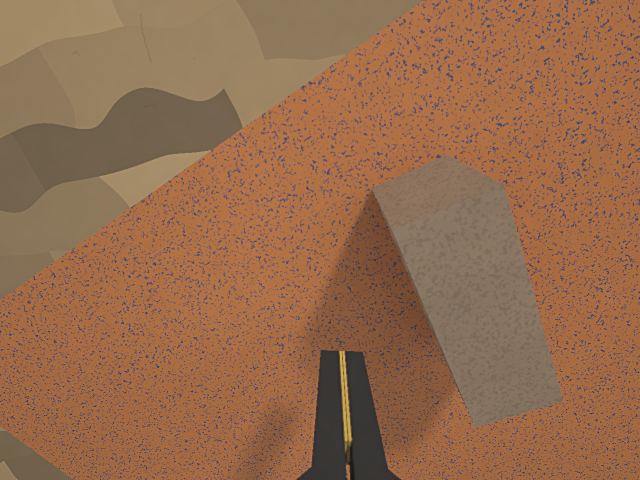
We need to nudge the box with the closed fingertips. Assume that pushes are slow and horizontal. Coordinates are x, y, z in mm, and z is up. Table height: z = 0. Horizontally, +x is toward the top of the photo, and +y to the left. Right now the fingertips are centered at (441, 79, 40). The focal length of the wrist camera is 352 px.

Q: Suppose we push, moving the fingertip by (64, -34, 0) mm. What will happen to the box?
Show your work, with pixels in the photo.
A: The push goes from (341, 361) to (458, 194).
In the photo, it goes mostly up.
The center of mass is at (460, 286). Projected to the push's height, it's at (476, 310).
The push's line passes left of the center of mass.
Pushing up, left of the center of mass, turns it clockwise.
Answer: It slides, and turns clockwise by about 30° (seen from above).
